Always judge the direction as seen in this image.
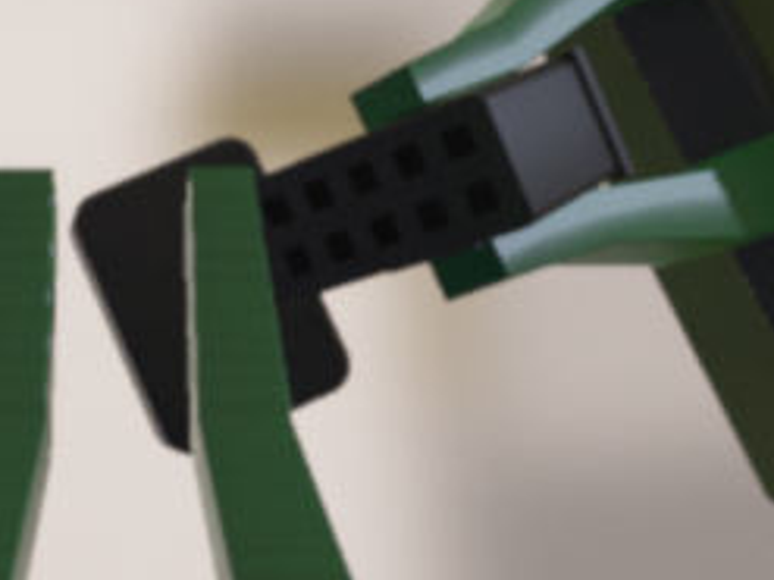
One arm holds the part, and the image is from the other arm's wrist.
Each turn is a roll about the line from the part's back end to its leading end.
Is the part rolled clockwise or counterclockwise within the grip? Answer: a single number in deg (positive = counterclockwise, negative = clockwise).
-4.4
